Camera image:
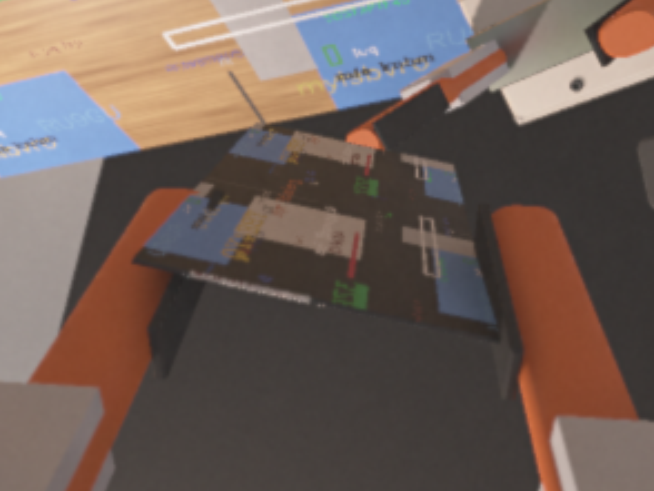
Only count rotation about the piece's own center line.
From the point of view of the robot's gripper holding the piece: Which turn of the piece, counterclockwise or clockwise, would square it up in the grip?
counterclockwise
